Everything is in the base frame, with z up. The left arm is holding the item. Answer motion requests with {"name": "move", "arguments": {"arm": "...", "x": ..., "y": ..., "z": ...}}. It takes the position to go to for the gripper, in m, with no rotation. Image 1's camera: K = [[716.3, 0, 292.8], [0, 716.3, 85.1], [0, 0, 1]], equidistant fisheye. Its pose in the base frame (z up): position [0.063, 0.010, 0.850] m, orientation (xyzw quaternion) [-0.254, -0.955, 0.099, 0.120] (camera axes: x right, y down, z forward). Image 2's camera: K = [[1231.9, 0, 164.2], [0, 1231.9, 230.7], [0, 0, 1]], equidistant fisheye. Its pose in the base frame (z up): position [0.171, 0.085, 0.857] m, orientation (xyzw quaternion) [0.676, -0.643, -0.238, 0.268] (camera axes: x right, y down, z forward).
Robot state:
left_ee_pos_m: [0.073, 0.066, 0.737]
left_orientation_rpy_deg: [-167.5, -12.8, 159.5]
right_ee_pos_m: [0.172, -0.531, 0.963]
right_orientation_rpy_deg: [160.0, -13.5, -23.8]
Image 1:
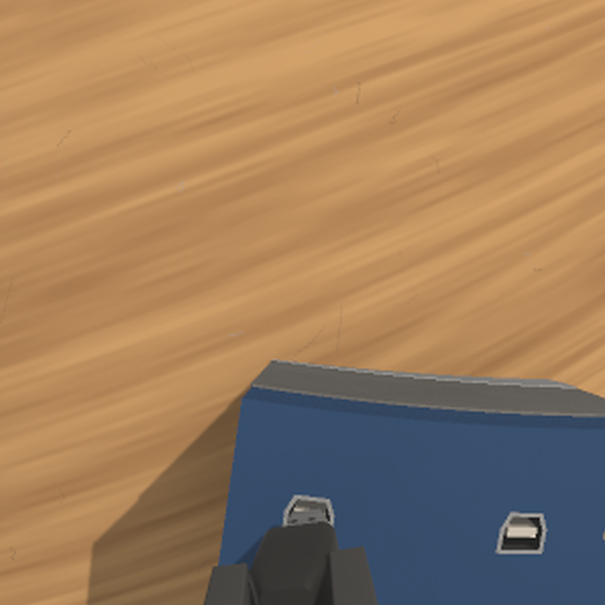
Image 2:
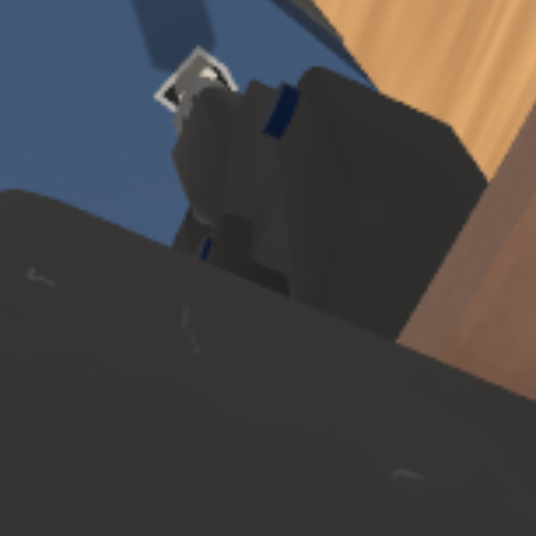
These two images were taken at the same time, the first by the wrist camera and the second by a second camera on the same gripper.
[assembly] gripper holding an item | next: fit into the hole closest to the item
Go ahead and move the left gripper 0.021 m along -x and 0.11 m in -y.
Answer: {"name": "move", "arguments": {"arm": "left", "x": 0.052, "y": -0.044, "z": 0.737}}
